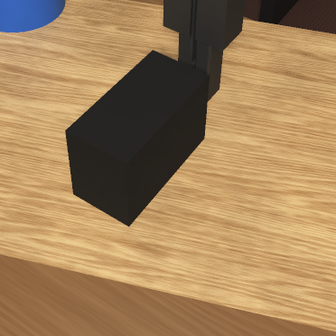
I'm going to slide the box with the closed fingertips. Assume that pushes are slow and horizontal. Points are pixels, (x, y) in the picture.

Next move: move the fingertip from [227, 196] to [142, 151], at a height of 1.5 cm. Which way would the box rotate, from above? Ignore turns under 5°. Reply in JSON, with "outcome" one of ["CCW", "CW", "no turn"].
{"outcome": "no turn"}
